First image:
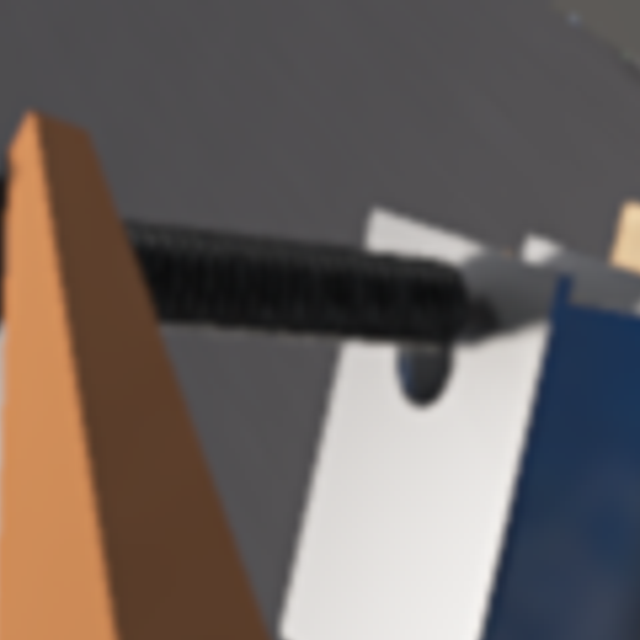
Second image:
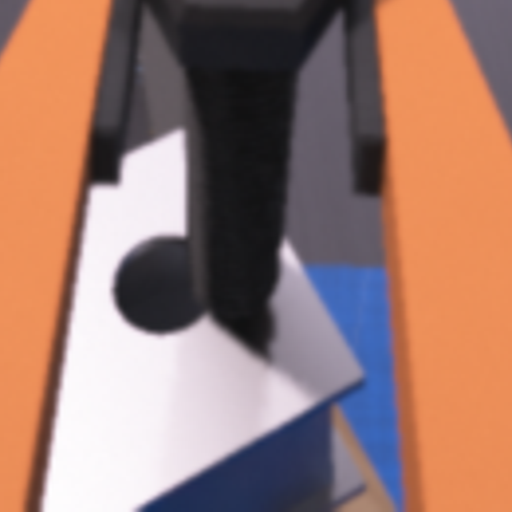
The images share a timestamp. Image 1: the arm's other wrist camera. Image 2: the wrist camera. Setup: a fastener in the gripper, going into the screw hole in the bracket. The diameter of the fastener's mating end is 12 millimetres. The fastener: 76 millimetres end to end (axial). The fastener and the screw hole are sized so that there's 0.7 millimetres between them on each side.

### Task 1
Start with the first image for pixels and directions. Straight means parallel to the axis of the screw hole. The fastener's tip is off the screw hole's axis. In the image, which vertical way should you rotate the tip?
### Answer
Down
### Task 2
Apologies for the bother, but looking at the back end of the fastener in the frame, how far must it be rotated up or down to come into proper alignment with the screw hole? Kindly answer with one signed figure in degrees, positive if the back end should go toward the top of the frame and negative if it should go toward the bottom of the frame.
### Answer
+2°
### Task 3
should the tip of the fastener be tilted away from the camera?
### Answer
no
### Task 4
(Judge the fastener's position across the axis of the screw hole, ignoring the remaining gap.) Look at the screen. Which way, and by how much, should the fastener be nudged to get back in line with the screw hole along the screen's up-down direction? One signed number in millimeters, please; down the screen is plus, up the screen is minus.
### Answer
+6.9 mm
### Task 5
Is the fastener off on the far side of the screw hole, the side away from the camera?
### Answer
No
